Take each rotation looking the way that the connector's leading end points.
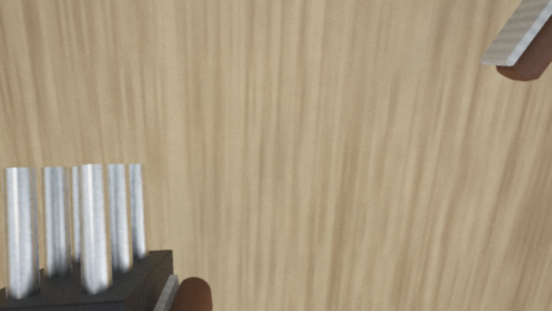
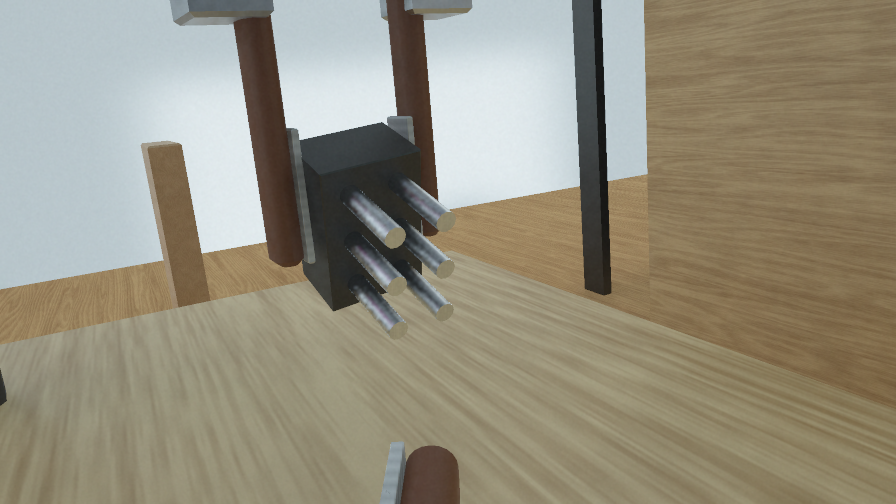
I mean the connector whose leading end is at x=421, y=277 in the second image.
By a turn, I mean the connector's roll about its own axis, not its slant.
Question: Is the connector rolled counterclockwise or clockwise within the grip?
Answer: Clockwise
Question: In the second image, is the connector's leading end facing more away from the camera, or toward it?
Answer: Toward
